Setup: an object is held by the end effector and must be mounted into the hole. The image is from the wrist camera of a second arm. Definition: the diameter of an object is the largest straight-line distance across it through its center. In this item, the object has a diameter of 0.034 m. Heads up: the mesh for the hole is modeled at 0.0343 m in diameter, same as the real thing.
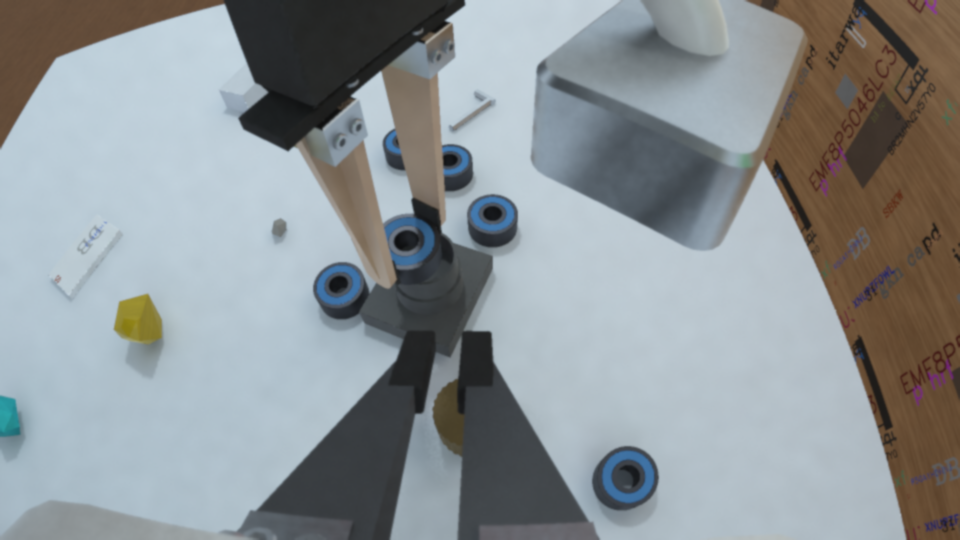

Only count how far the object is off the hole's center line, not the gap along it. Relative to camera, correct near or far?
Far
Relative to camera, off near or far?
Near
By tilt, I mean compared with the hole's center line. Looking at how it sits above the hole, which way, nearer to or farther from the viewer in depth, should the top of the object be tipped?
Away from the viewer
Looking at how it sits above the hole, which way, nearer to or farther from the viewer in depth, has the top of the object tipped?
Toward the viewer
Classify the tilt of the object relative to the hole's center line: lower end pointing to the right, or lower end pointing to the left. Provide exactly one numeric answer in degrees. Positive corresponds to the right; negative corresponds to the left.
-1
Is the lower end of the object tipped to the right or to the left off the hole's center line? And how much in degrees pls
left, 1°
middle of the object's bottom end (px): x=409, y=256
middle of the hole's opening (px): x=423, y=255
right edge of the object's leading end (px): x=441, y=249
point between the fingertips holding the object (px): x=408, y=251
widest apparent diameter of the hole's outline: 61 px
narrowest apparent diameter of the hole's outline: 50 px
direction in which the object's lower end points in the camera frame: [0.00, 0.49, 0.87]
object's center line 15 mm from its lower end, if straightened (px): x=405, y=240
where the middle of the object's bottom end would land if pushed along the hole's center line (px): x=413, y=270
